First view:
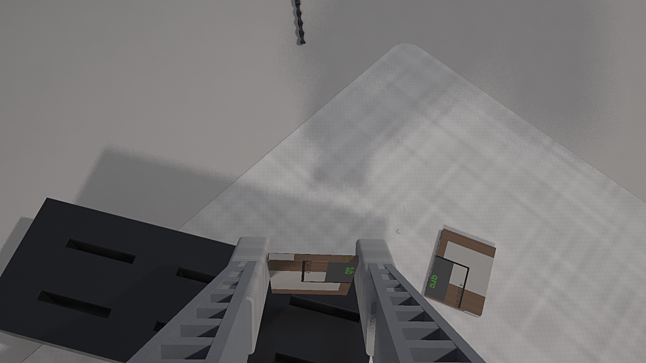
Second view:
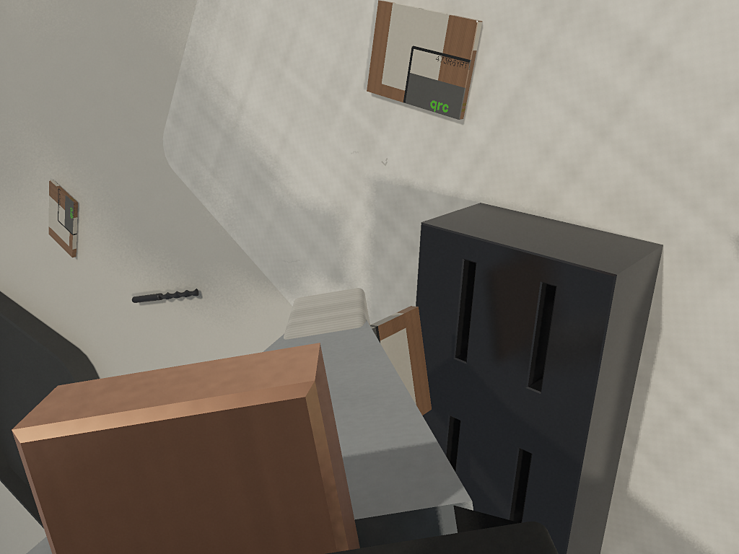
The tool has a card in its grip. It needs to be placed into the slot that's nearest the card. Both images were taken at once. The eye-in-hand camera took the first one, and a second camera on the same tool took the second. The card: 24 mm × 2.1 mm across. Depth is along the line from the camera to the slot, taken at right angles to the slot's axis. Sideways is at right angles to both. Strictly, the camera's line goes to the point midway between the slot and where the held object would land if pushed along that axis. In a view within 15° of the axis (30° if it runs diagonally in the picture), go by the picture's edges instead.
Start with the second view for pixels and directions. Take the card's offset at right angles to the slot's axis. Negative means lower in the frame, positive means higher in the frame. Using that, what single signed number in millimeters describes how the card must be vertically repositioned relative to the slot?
+4 mm

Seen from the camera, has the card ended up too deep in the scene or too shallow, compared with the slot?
Too deep

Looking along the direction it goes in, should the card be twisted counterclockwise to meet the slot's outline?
No.

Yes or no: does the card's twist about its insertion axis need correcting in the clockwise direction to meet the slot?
Yes
